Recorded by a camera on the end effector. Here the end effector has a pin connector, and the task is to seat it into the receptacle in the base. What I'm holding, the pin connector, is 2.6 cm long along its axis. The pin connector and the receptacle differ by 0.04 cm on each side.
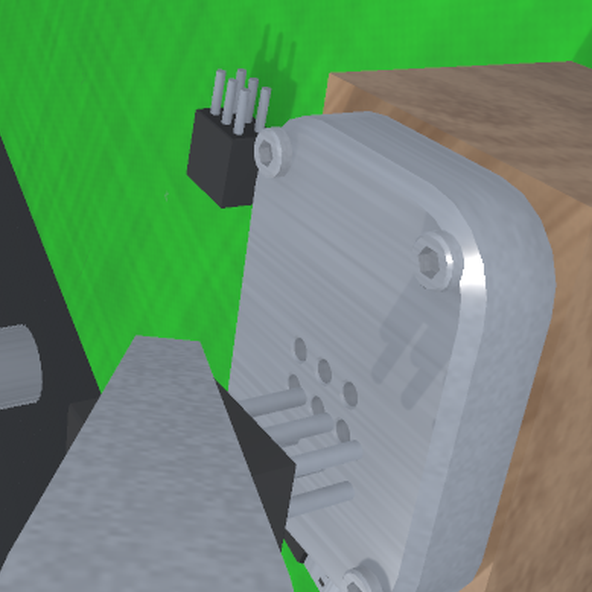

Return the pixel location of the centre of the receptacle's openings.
(319, 390)

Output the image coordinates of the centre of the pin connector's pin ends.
(324, 442)

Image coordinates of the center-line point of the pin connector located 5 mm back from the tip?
(284, 452)

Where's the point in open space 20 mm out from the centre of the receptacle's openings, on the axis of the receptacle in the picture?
(165, 425)

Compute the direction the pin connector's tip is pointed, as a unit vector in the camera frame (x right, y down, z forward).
[0.86, -0.13, 0.49]

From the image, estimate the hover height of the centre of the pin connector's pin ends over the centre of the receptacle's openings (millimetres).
6.8

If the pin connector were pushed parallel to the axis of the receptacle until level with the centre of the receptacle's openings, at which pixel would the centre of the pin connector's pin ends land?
(376, 428)

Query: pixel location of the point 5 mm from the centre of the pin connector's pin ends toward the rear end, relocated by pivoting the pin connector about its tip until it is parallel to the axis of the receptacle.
(284, 452)

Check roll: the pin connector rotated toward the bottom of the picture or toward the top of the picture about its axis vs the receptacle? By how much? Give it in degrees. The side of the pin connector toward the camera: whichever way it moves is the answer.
0°

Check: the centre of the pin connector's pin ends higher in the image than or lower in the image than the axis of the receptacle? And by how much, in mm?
5.6 mm lower

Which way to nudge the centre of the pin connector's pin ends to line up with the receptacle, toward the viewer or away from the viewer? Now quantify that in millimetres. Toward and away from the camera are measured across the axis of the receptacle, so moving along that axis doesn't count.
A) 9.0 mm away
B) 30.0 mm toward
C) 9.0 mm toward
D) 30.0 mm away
A
